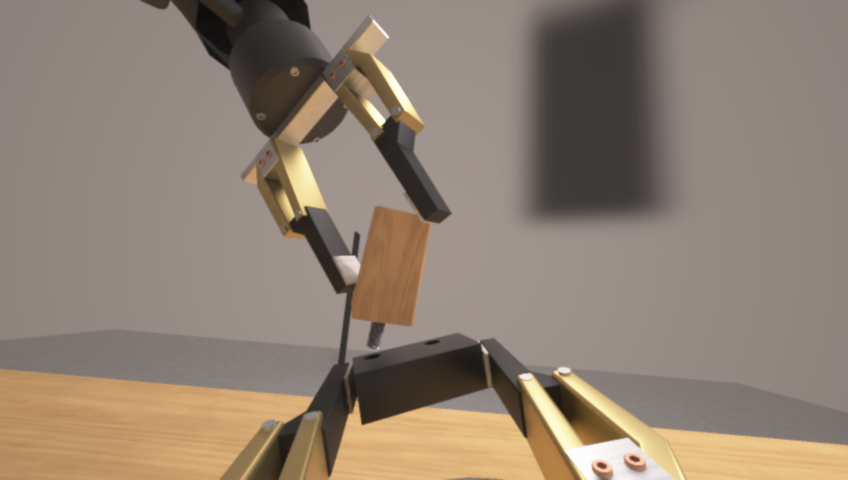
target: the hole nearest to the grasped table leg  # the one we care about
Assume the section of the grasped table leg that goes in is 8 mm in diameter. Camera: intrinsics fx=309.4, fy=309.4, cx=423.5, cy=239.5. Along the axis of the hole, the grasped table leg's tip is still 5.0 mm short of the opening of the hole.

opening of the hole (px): [371, 356]
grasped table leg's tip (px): [373, 346]
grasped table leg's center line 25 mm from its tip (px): [382, 301]
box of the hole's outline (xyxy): [362, 354, 380, 359]
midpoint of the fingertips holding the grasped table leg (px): [392, 255]
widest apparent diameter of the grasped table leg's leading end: 14 px
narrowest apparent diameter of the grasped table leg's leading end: 6 px
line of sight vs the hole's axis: 77°
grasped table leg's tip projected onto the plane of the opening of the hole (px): [374, 355]

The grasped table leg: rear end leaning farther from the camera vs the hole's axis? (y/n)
no

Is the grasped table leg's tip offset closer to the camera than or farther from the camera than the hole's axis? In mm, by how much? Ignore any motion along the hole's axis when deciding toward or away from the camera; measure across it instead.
2 mm farther

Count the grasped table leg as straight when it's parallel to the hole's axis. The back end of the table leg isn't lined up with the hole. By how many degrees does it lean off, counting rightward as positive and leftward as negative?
+20°

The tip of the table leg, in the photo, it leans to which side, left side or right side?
left
